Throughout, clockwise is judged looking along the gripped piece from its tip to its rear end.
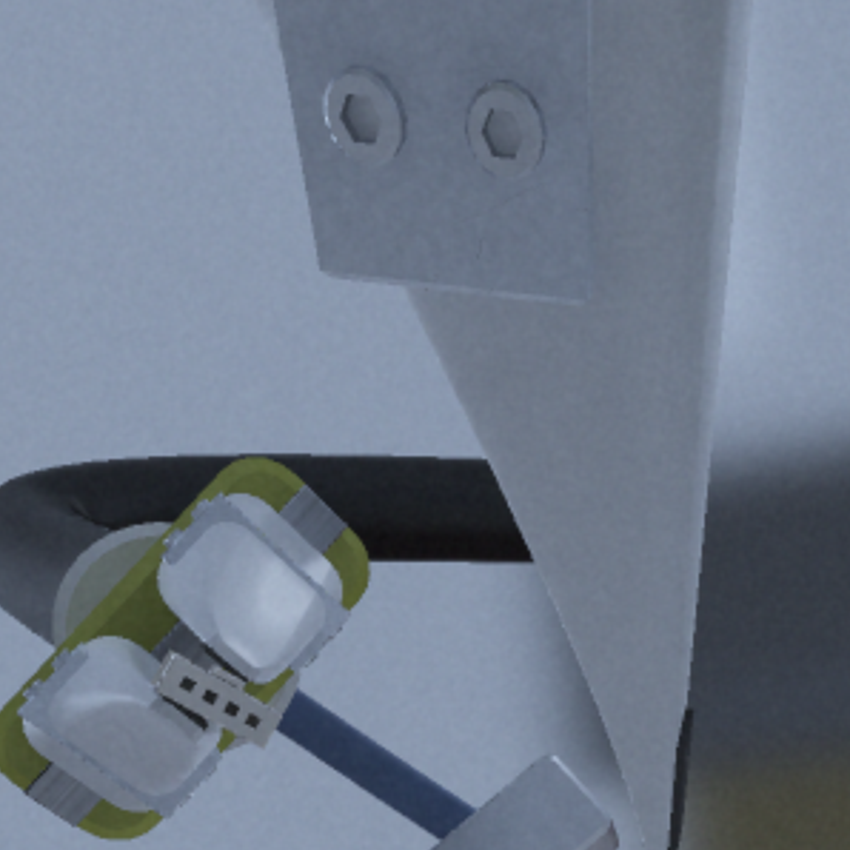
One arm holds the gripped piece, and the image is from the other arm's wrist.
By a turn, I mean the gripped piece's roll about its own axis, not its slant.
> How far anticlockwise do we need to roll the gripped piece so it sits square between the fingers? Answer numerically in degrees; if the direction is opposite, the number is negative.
-11
